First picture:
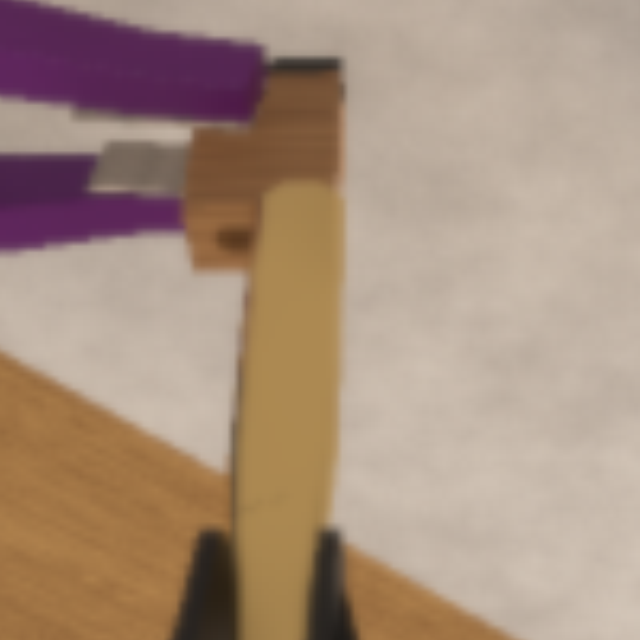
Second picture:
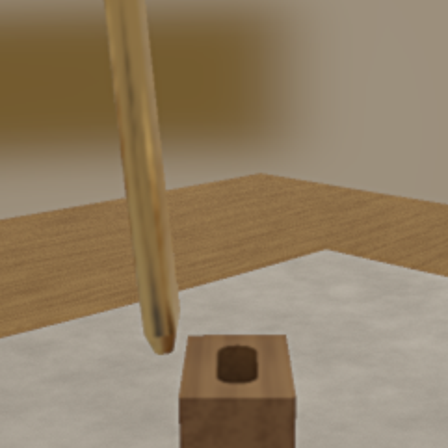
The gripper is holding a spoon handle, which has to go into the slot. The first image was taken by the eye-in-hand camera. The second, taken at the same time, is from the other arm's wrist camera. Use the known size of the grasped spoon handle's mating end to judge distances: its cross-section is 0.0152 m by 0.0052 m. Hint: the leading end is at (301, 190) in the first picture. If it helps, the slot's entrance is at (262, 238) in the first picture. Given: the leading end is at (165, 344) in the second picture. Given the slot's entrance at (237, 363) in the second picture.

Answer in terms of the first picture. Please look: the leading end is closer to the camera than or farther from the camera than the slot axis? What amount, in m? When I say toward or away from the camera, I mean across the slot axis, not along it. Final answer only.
Closer, 0.012 m

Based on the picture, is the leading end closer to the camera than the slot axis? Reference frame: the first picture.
Yes

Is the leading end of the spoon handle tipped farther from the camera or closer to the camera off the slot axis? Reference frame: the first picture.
Farther

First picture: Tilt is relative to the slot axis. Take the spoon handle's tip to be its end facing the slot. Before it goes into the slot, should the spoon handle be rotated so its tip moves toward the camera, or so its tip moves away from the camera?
It should be rotated so its tip moves toward the camera.

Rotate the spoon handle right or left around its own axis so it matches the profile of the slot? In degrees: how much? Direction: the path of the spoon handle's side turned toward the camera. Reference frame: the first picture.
0 degrees

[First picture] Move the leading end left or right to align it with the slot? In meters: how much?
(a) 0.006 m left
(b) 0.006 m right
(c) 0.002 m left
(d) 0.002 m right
a

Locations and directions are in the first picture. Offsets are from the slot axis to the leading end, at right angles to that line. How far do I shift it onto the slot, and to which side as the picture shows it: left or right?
6 mm to the left

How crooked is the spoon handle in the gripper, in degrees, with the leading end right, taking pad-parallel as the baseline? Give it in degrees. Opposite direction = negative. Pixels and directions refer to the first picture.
-1

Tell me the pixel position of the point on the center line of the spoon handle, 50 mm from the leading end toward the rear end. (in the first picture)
(286, 405)

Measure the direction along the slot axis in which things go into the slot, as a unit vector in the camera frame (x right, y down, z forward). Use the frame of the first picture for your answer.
[0.01, -0.87, 0.49]

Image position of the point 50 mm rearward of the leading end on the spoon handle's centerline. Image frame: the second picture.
(128, 30)

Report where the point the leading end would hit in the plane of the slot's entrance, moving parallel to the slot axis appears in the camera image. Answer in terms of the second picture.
(165, 346)

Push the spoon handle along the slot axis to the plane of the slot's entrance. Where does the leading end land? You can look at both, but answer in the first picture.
(301, 189)

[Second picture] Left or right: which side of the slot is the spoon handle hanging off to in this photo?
left

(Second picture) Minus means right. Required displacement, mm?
-11 mm

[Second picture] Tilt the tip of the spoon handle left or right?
Left

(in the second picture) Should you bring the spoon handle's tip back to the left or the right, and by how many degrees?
The left, 5°
